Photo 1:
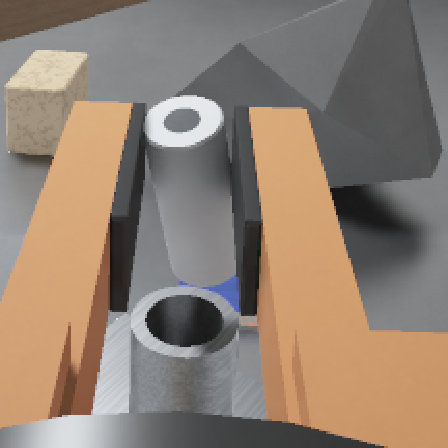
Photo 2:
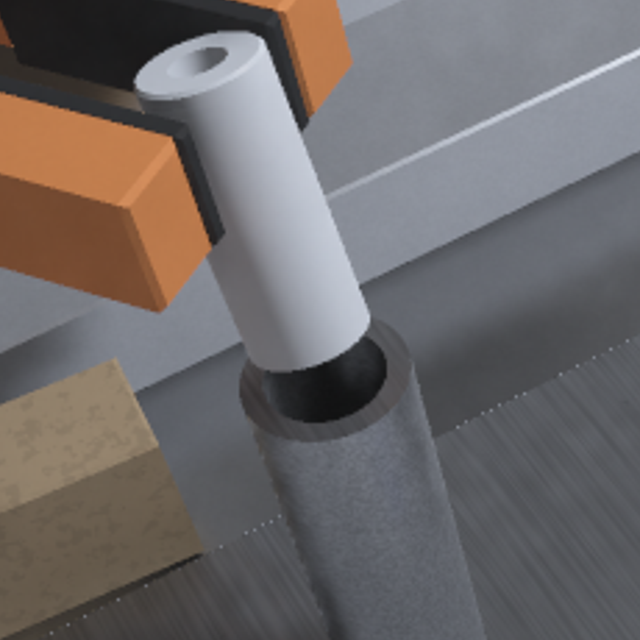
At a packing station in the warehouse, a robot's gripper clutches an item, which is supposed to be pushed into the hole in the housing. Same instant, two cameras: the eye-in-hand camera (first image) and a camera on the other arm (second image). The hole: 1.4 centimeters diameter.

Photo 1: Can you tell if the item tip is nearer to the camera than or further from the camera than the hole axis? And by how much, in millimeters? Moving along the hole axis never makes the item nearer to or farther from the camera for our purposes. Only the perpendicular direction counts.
3.0 mm further
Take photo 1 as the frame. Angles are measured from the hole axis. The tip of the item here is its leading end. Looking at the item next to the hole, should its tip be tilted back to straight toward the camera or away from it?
Its tip should be tilted back toward the camera.
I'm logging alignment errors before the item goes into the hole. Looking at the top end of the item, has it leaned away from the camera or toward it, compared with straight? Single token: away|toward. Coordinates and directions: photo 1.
toward
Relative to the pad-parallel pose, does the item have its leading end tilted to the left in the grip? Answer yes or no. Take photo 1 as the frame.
No
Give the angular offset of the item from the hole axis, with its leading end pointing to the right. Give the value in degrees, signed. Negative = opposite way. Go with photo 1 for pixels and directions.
9
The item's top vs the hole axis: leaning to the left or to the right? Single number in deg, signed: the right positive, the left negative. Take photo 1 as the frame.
-9
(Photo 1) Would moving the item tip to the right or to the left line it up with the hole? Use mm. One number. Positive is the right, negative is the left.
-3.6
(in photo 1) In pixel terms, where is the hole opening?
(184, 319)
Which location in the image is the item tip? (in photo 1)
(207, 256)
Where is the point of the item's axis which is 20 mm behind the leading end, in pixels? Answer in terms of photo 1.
(191, 173)
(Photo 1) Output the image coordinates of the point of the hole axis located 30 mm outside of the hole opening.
(189, 169)
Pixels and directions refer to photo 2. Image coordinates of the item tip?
(309, 334)
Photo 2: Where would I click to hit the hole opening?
(325, 375)
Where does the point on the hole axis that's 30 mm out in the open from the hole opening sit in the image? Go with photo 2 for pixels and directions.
(260, 172)
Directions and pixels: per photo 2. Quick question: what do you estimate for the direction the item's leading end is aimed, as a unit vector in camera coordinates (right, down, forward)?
[0.23, 0.74, 0.63]
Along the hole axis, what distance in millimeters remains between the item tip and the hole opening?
11.3 mm
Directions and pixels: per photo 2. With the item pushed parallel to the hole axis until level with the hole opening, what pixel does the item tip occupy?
(332, 405)
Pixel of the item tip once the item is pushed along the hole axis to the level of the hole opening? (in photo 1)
(204, 309)
